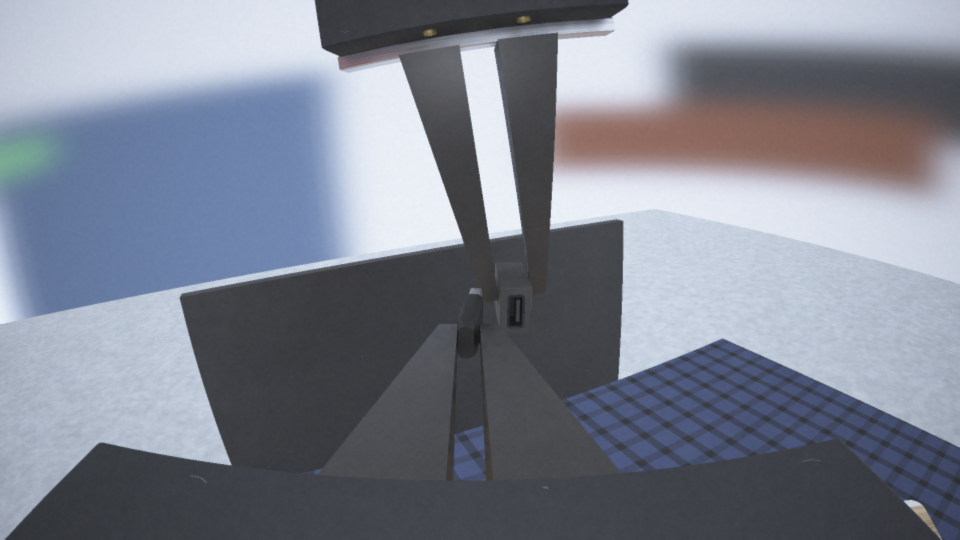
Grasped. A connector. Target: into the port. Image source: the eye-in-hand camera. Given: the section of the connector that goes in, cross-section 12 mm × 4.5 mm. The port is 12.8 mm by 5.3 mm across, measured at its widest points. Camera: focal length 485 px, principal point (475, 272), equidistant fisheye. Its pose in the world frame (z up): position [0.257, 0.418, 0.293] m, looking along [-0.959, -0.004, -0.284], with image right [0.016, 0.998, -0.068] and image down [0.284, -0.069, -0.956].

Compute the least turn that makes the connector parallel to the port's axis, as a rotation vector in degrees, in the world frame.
[0, 0, 6]

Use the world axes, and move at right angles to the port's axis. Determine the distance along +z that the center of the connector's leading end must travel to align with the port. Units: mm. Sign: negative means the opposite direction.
-5.6

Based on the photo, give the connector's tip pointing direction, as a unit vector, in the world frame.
[-0.99, 0.10, -0.02]

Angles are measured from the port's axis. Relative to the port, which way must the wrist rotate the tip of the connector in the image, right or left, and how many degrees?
Left, 5.6 degrees

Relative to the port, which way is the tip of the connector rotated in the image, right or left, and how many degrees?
Right, 5.6 degrees

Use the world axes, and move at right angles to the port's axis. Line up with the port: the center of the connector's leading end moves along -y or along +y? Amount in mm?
+y, 16.2 mm

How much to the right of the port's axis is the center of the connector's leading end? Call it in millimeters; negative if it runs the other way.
-15.6

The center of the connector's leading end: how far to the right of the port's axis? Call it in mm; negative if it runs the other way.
-15.6

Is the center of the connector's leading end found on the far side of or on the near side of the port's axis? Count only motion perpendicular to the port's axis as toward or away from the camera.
Near side

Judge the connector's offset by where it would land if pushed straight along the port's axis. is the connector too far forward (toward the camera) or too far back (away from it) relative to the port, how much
too far forward, 7.2 mm
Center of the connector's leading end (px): (476, 302)
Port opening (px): (516, 311)
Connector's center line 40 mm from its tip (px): (466, 341)
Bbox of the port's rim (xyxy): [509, 297, 522, 326]
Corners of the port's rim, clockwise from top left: (510, 297), (522, 297), (521, 325), (509, 326)
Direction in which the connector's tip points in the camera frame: [0.08, -0.27, 0.96]
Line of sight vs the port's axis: 20.9 deg
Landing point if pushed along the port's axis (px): (476, 301)
